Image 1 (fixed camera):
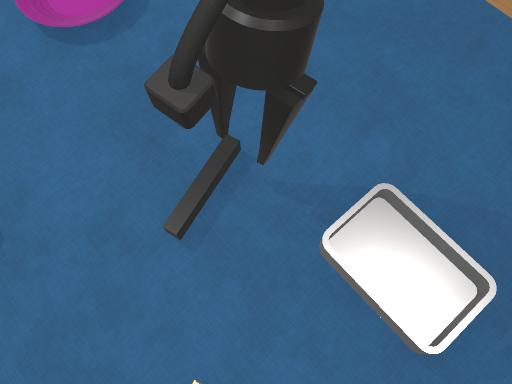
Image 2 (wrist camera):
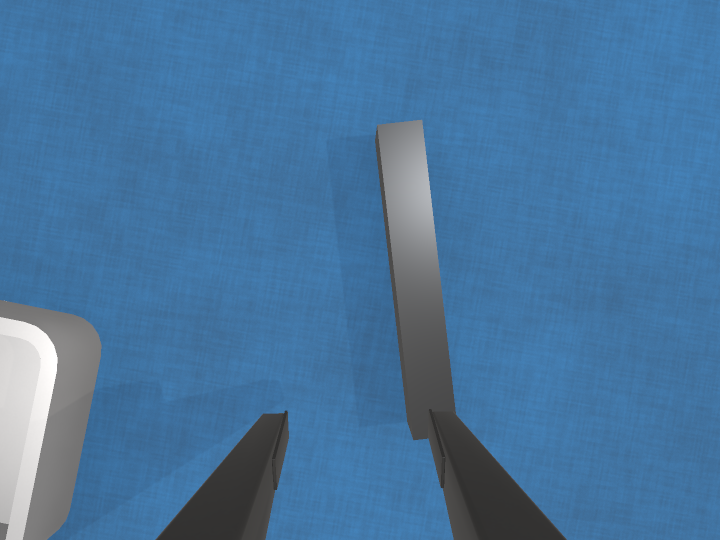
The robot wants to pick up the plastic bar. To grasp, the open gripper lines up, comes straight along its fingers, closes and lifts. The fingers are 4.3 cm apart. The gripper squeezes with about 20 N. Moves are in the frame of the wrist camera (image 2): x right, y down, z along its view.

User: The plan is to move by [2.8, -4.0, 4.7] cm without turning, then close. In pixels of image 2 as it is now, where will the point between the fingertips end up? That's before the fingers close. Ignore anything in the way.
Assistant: [426, 286]

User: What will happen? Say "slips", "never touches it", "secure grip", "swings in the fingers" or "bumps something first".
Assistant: secure grip

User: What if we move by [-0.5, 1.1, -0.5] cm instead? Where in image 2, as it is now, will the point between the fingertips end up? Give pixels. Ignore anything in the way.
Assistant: [339, 466]

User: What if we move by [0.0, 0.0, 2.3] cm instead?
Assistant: [358, 401]
